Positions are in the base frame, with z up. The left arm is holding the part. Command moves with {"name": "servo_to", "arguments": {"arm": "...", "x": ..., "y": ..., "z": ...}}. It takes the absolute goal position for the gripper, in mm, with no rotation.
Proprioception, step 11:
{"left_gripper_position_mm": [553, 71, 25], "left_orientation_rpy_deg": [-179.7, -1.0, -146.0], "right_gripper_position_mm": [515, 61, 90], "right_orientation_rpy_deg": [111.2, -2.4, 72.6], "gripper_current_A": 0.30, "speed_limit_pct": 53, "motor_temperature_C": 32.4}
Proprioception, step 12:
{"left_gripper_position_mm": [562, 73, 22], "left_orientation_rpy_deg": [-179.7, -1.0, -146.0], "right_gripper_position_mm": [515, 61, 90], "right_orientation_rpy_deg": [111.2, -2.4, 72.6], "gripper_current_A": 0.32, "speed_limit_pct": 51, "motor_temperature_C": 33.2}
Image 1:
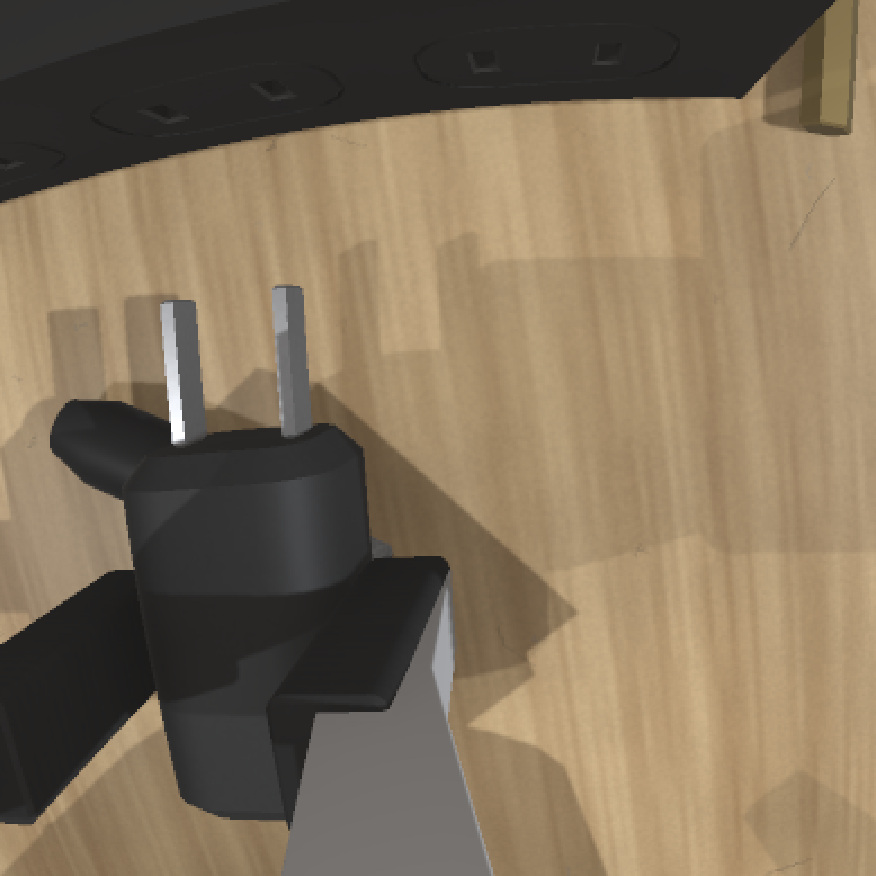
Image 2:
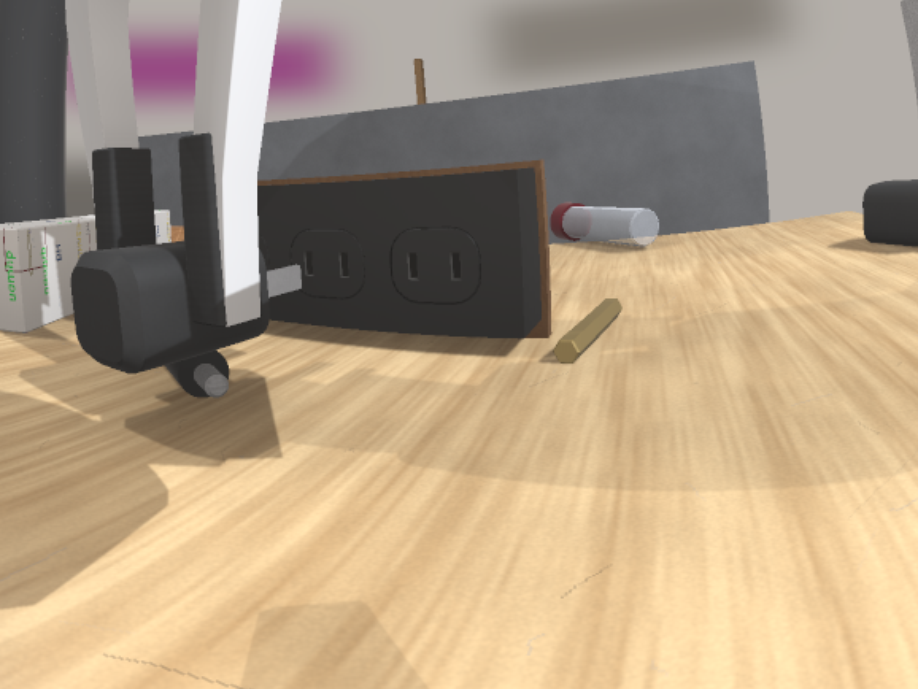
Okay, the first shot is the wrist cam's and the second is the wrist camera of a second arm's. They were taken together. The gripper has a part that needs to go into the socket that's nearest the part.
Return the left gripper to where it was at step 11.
{"name": "servo_to", "arguments": {"arm": "left", "x": 553, "y": 71, "z": 25}}
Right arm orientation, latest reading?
[111.2, -2.4, 72.6]
